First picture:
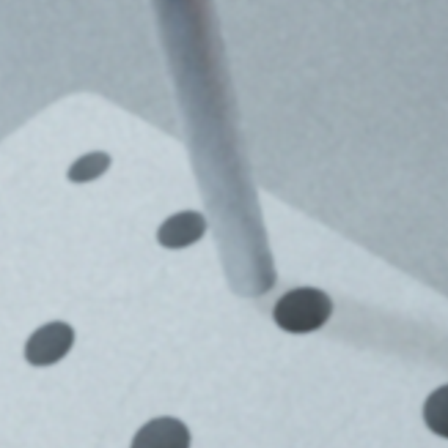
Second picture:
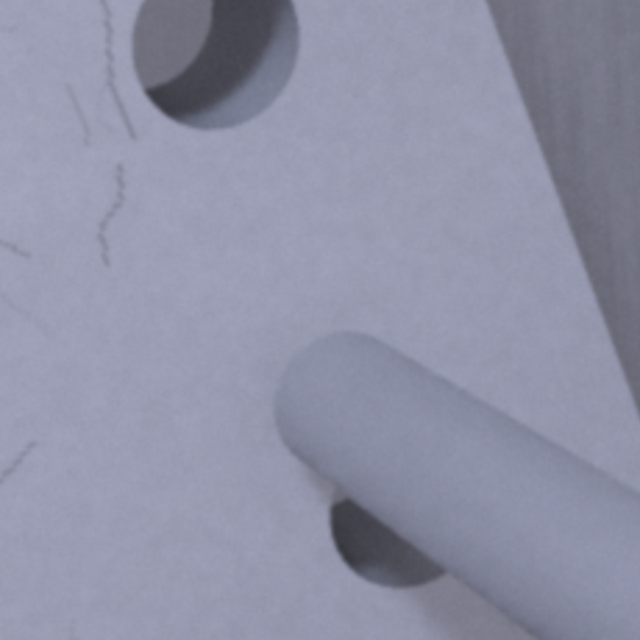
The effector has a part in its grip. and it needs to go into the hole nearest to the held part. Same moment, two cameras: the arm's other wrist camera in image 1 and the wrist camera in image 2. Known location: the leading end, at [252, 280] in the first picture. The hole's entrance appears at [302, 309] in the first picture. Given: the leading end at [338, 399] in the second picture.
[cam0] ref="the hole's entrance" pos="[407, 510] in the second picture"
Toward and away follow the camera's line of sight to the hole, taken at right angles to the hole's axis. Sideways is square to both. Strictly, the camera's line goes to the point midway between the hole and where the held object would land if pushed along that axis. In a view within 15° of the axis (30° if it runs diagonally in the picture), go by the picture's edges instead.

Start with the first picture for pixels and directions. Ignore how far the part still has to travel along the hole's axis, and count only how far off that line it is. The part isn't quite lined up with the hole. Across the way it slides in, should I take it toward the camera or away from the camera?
toward
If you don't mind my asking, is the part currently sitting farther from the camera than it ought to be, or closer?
farther
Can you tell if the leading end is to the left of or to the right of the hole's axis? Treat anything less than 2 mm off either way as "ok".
left
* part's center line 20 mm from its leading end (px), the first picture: [216, 146]
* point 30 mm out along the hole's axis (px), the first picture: [247, 97]
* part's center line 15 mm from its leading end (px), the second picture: [472, 488]
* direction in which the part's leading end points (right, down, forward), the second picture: [-0.20, -0.32, 0.92]
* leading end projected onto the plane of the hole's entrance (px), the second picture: [326, 390]
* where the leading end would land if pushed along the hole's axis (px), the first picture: [255, 290]
